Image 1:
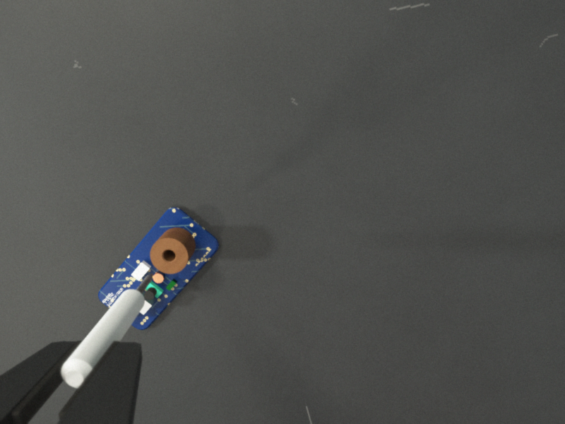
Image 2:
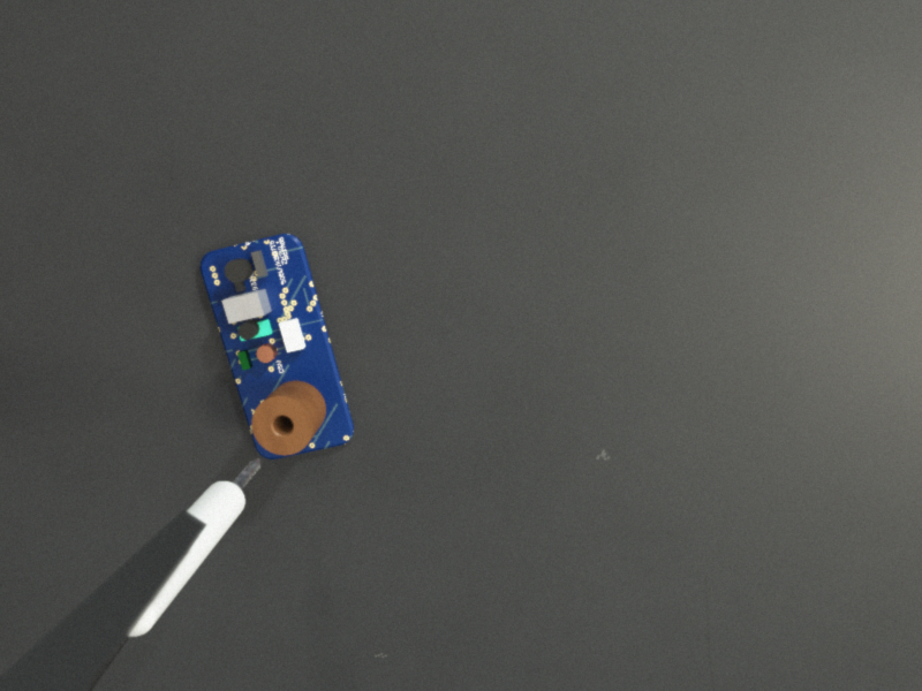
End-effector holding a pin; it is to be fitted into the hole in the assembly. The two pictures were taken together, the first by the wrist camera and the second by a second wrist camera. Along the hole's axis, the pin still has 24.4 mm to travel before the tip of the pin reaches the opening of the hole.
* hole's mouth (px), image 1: (169, 256)
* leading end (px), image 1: (152, 274)
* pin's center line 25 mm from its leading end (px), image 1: (131, 301)
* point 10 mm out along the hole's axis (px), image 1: (163, 264)
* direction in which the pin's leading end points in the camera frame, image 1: [0.01, -0.26, 0.97]
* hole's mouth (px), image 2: (282, 425)
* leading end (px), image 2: (260, 459)
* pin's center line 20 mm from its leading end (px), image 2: (231, 492)
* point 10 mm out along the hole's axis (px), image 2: (272, 437)
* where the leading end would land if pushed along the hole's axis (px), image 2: (286, 427)
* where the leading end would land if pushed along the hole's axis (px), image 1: (168, 253)
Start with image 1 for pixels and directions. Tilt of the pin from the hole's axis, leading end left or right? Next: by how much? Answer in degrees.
0.5° left
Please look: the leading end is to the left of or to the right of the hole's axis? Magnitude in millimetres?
0.3 mm left
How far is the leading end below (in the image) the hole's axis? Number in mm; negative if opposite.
-1.3
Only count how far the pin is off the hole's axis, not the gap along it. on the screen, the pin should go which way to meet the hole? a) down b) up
a
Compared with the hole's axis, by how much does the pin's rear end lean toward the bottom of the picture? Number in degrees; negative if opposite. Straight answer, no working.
0.2
